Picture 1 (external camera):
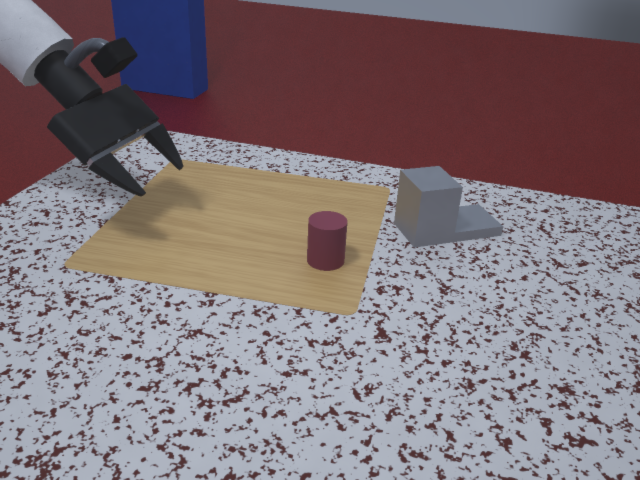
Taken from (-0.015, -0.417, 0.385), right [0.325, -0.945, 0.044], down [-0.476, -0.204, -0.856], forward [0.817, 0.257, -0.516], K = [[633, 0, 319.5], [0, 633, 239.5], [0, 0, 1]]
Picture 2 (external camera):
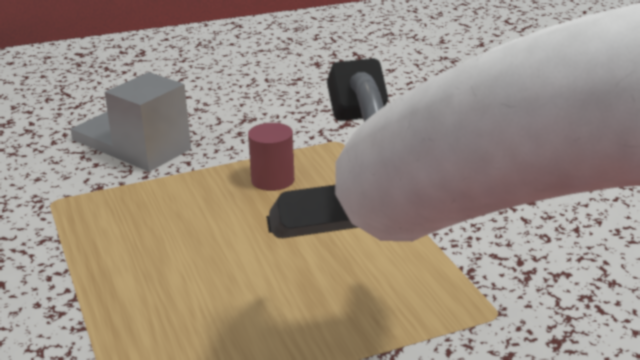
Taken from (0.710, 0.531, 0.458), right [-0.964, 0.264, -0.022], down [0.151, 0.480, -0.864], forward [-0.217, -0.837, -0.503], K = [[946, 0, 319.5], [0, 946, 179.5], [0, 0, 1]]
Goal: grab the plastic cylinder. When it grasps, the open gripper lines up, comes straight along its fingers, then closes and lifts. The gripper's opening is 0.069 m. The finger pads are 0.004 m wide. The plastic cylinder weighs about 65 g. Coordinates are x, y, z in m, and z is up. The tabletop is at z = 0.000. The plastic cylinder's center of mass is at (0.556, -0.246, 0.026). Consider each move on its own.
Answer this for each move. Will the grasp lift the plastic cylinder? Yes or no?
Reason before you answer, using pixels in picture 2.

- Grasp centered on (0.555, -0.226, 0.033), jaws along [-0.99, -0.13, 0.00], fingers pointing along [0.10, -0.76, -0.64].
Open fingertips: (241, 166) and (310, 151)
Their height above the table: 0.033 m
Way in: clear.
The fingers overlap it by 0.004 m from their tips.
They only catch its edge, so the first finger pushes it aside.
Answer: No

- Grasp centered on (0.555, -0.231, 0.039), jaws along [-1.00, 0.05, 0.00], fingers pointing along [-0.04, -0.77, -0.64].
Open fingertips: (238, 155) and (311, 146)
Their height above the table: 0.039 m
Way in: clear.
The fingers overlap it by 0.010 m from their tips.
They only catch its edge, so the first finger pushes it aside.
Answer: No

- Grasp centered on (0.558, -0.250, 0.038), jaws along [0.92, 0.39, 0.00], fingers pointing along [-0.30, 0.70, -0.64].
Open fingertips: (237, 155) and (296, 132)
Their height above the table: 0.038 m
Way in: clear.
The fingers overlap it by 0.021 m from their tips.
Width at the pads: 0.041 m
Once gripped, the pads press on it about 10° from head-on.
Weight: about 65 g
Center of mass: (271, 156)
The pads can hold that.
Answer: Yes

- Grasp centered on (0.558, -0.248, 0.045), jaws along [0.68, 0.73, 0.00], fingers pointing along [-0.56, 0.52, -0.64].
Open fingertips: (248, 153) and (286, 123)
Their height above the table: 0.045 m
Way in: clear.
The fingers overlap it by 0.013 m from their tips.
Width at the pads: 0.041 m
Once gripped, the pads press on it about 10° from head-on.
Weight: about 65 g
Center of mass: (271, 156)
The pads can hold that.
Answer: Yes

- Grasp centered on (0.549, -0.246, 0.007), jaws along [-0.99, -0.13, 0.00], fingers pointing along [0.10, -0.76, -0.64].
Open fingertips: (245, 180) and (311, 165)
Their height above the table: 0.007 m
Way in: clear.
The fingers overlap it by 0.028 m from their tips.
Width at the pads: 0.041 m
Once gripped, the pads press on it head-on.
Weight: about 65 g
Center of mass: (271, 156)
The pads can hold that.
Answer: Yes

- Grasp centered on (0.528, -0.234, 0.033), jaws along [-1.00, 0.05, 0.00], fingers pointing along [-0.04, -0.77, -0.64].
Open fingertips: (266, 155) and (338, 146)
Their height above the table: 0.033 m
Way in: a finger hits the plastic cylinder at (267, 150).
Answer: No

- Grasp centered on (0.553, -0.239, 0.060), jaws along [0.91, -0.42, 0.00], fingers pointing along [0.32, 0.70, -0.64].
Open fingertips: (238, 124) and (311, 129)
Their height above the table: 0.060 m
Way in: clear.
Between the pads: nothing. They close 0.009 m to the side of it.
Answer: No

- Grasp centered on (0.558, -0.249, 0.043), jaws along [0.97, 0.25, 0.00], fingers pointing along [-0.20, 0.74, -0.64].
Open fingertips: (234, 148) and (299, 130)
Their height above the table: 0.043 m
Way in: clear.
The fingers overlap it by 0.016 m from their tips.
Width at the pads: 0.041 m
Once gripped, the pads press on it about 10° from head-on.
Weight: about 65 g
Center of mass: (271, 156)
The pads can hold that.
Answer: Yes
